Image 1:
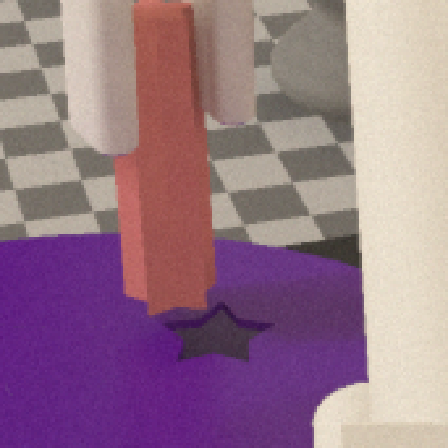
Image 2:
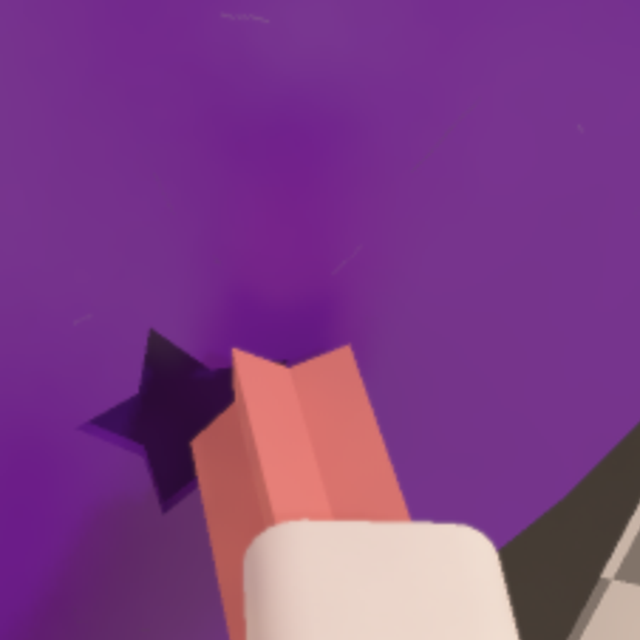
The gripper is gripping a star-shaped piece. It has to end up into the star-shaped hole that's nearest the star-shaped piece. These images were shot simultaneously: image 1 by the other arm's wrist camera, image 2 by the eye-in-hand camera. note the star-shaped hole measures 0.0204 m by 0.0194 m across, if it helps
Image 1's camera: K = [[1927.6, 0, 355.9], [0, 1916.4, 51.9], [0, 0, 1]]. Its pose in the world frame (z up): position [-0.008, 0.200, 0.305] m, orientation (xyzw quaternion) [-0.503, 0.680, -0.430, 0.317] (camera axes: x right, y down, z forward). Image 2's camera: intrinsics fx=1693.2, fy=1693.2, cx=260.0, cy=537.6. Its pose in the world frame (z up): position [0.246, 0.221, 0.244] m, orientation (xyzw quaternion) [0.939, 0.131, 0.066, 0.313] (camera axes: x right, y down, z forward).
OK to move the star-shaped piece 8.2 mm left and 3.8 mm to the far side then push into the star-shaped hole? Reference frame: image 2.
No. Tilt the star-shaped piece's rear end 6° left, pivoting on its tip. Twist it 13° clockwise, as seen from its rear end. Then make that move, and guide it straight in.
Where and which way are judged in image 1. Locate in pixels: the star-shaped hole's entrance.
x=217, y=333
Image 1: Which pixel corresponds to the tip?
x=172, y=295
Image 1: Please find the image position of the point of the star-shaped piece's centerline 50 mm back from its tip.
x=153, y=28
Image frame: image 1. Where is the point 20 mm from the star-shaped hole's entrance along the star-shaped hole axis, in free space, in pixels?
x=213, y=236
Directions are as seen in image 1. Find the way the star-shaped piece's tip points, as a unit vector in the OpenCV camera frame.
[0.03, 0.94, 0.34]
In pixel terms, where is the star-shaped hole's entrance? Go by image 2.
x=193, y=423
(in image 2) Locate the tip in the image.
x=285, y=414
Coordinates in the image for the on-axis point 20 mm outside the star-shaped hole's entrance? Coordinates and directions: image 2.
x=195, y=558
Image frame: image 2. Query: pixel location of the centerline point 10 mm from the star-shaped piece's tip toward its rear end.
x=304, y=482
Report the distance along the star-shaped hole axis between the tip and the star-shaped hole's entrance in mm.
5.2 mm
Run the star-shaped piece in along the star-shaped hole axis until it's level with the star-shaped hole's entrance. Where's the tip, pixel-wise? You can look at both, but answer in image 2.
x=282, y=382
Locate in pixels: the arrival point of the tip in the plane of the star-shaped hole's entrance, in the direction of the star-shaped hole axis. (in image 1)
x=174, y=320
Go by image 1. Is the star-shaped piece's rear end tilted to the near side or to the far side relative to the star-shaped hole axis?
far side
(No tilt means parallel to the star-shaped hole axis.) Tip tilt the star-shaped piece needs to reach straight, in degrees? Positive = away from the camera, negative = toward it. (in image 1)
+6°
